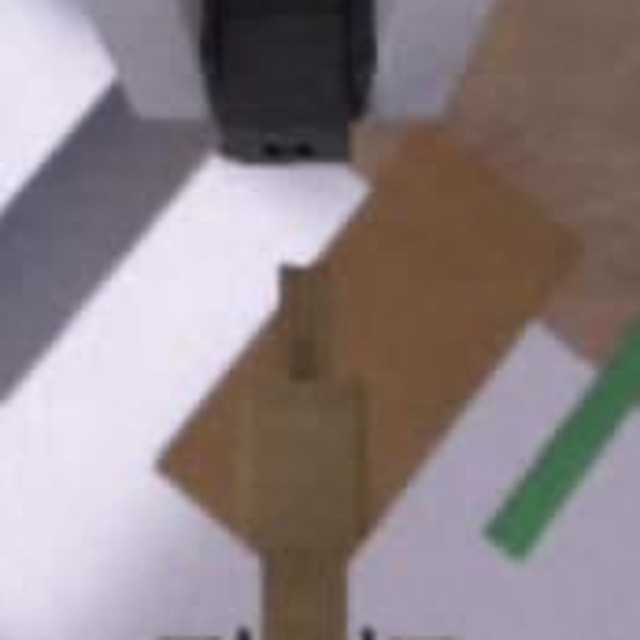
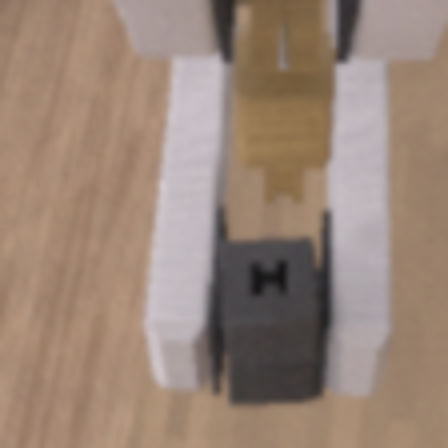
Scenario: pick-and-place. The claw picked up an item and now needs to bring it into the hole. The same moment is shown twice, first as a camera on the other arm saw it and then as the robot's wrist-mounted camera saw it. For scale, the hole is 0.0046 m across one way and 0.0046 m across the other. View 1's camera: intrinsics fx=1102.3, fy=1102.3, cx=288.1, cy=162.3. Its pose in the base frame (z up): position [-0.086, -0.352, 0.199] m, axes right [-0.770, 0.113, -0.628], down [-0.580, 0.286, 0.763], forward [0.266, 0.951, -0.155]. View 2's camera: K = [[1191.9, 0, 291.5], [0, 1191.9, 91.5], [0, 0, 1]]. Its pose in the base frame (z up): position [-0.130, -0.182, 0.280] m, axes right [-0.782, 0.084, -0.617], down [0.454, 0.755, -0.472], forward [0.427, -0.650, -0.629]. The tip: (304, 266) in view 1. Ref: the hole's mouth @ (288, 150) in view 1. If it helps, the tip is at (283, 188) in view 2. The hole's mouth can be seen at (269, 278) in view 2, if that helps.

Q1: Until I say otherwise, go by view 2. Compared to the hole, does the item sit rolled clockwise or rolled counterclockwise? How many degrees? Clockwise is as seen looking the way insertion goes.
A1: Can't tell exactly from this view: probably between 20 deg clockwise and 9 deg counterclockwise. A closer look or another angle would help.

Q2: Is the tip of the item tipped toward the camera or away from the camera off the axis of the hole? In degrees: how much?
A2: 0 deg

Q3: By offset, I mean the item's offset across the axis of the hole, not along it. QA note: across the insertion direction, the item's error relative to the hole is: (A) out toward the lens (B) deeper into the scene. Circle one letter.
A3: B

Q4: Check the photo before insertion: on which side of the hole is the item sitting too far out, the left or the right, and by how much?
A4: The right, 1.6 mm

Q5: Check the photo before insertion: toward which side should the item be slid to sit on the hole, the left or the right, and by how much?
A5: The left, 1.6 mm
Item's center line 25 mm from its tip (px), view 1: (304, 580)
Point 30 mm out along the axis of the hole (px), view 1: (286, 492)
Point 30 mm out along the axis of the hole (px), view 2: (268, 122)
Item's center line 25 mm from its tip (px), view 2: (285, 41)
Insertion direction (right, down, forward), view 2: [-0.01, 0.63, 0.78]
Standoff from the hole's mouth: 1.15 cm
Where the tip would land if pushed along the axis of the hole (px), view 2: (283, 242)
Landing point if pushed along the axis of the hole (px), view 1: (304, 135)

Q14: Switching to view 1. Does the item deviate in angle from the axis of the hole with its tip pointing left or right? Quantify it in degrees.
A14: 0 deg
